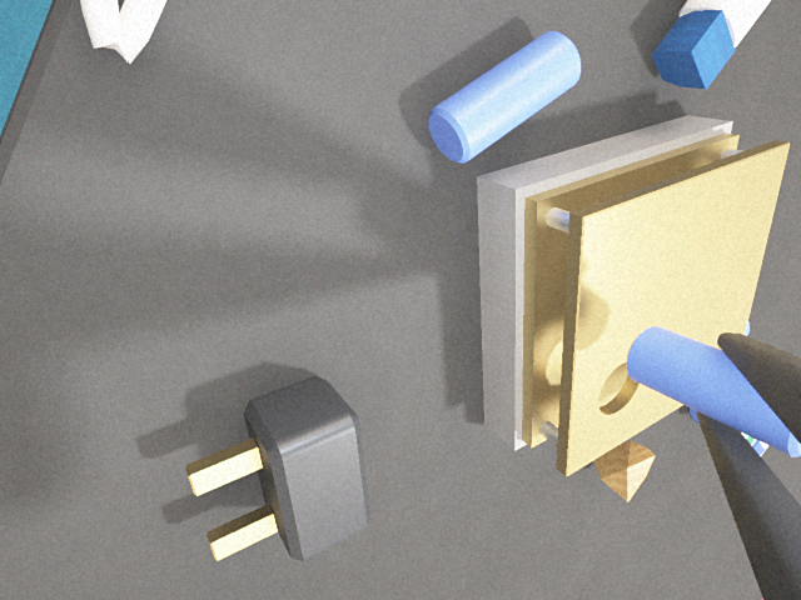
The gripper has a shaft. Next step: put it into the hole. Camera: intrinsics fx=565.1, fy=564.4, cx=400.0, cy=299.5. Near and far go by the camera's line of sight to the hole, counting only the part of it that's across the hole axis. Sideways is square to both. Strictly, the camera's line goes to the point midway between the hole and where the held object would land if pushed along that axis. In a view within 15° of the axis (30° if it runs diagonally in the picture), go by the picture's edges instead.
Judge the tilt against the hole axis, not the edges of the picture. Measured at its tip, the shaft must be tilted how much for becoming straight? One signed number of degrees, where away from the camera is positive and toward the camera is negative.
-3°
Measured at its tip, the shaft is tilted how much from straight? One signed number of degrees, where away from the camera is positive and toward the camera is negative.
+3°
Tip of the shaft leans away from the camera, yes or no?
Yes
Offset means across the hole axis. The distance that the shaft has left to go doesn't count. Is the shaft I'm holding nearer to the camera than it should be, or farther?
It's nearer than it should be.
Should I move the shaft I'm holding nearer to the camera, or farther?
I should move it farther.
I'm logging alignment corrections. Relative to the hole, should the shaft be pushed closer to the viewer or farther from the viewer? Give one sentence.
It should be pushed farther from the viewer.
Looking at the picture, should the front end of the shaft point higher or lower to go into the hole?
higher
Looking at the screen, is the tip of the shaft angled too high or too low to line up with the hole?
Too low
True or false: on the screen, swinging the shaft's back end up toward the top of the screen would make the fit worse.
True
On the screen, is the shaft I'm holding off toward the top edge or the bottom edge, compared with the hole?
top
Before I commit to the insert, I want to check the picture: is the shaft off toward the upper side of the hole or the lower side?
It's off toward the upper side in the picture.
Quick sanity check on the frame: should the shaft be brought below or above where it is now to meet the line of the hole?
Below
